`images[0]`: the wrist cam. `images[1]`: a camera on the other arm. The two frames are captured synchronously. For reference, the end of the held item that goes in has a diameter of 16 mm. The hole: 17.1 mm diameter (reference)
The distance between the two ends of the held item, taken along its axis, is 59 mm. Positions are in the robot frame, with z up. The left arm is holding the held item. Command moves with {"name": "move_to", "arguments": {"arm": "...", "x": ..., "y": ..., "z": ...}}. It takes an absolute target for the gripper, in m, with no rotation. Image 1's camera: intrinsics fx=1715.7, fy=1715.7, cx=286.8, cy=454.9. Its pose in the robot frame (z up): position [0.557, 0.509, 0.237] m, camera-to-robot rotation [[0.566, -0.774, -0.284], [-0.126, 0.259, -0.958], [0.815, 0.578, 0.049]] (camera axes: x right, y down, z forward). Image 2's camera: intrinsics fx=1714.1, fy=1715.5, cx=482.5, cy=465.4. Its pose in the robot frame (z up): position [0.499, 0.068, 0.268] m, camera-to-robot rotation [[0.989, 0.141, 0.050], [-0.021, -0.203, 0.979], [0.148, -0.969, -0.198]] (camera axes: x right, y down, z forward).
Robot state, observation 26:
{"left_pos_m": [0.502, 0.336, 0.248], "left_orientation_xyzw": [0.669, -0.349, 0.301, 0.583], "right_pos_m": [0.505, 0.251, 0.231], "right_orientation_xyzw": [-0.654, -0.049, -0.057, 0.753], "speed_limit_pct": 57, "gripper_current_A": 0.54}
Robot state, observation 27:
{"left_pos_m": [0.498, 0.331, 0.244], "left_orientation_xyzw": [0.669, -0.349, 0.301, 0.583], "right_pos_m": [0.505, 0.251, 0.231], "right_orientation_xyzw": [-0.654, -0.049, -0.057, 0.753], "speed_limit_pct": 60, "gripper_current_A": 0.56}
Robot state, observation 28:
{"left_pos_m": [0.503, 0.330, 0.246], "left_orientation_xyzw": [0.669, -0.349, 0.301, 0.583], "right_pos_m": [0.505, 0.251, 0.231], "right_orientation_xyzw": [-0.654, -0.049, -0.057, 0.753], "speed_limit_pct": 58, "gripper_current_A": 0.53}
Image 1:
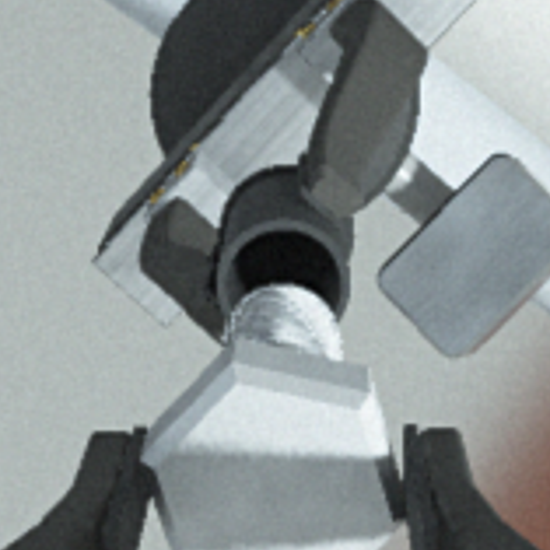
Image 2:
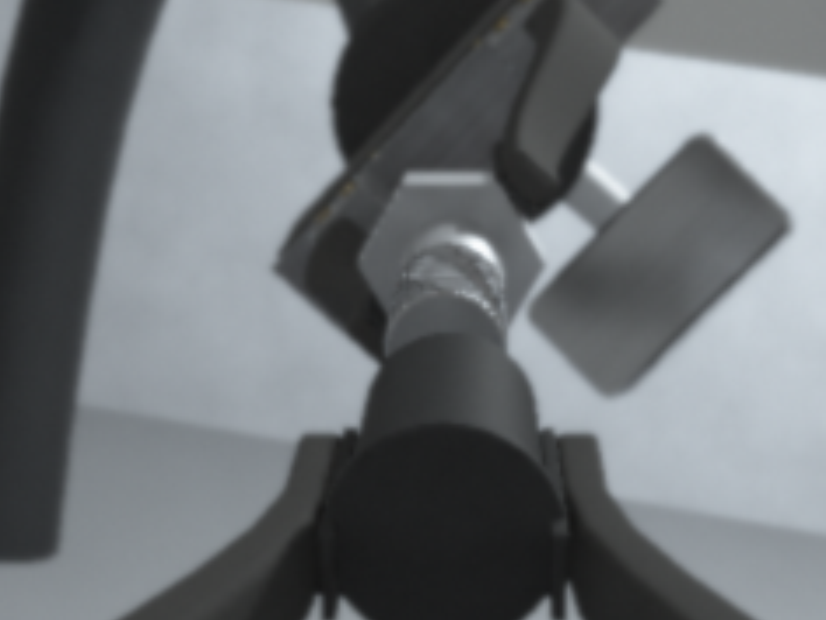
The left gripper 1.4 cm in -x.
{"name": "move_to", "arguments": {"arm": "left", "x": 0.489, "y": 0.330, "z": 0.246}}

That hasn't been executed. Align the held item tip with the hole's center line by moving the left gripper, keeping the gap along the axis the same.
{"name": "move_to", "arguments": {"arm": "left", "x": 0.504, "y": 0.330, "z": 0.245}}
